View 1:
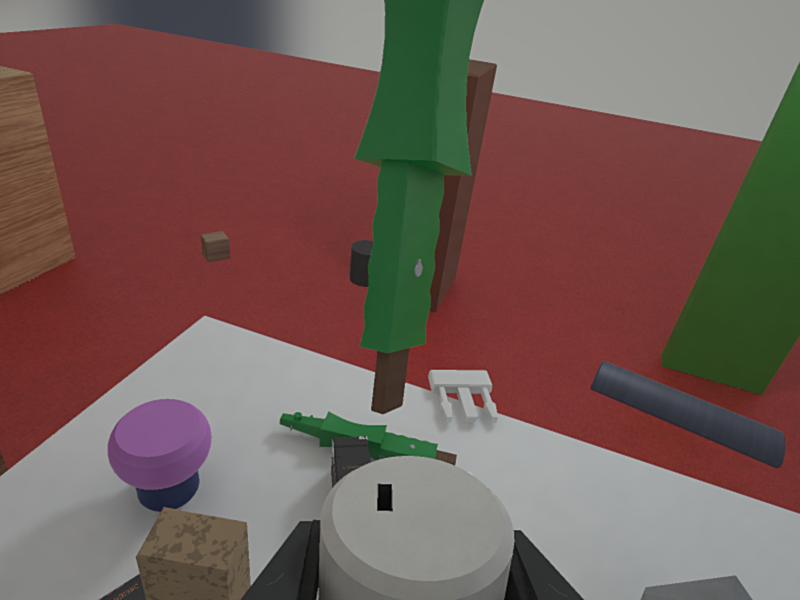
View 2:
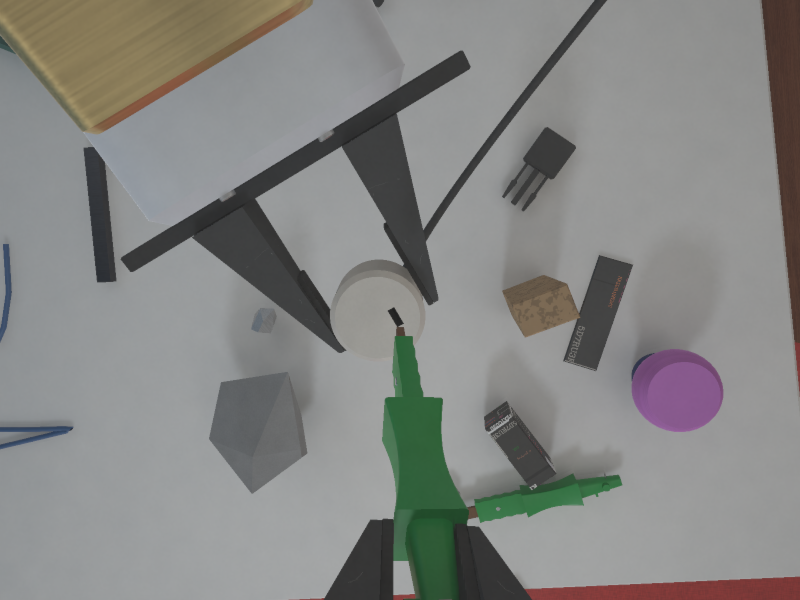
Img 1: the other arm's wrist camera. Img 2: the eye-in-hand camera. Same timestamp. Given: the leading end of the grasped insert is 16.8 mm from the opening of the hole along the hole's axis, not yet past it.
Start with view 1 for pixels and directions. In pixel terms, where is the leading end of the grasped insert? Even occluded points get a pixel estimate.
(387, 408)
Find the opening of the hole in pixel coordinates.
(384, 497)
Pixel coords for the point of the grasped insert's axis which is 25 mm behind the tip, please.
(404, 255)
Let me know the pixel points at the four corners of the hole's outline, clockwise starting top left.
(377, 483), (392, 484), (392, 511), (377, 510)
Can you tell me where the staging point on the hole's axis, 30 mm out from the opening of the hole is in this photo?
(397, 337)
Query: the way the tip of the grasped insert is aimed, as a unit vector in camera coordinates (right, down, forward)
[-0.11, 0.99, 0.11]
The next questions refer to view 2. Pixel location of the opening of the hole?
(395, 317)
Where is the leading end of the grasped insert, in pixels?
(399, 335)
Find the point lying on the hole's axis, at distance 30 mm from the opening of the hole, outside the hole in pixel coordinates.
(395, 348)
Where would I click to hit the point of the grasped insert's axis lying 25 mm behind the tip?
(406, 385)
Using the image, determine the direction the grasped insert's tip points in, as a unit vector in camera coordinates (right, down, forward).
[-0.06, -0.47, 0.88]
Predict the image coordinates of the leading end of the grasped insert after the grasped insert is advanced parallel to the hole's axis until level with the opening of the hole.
(399, 319)
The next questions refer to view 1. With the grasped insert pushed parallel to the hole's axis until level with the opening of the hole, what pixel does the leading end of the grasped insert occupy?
(380, 492)
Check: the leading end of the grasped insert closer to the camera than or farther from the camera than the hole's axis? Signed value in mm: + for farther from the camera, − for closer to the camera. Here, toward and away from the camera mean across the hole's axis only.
1
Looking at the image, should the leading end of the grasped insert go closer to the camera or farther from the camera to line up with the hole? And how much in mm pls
1 mm closer
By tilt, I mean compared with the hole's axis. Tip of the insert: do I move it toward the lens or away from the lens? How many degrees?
Away from the lens, 13.8°
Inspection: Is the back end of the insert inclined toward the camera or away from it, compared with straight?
The back end is inclined 13.8° away from the camera.
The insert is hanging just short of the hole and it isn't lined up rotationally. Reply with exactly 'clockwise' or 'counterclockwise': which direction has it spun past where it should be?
clockwise
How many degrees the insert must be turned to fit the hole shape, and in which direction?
32.6° counterclockwise
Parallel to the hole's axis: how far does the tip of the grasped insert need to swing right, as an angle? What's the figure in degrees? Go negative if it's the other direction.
2.1
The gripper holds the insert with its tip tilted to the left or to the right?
The tip is tilted to the left.
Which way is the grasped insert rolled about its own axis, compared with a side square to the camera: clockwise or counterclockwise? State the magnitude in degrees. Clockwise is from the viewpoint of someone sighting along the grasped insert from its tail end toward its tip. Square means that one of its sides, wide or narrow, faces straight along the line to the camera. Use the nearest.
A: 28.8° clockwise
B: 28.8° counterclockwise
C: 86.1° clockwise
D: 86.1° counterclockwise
A
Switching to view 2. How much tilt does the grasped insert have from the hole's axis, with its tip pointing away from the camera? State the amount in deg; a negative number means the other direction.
-13.3
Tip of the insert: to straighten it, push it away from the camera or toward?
Away
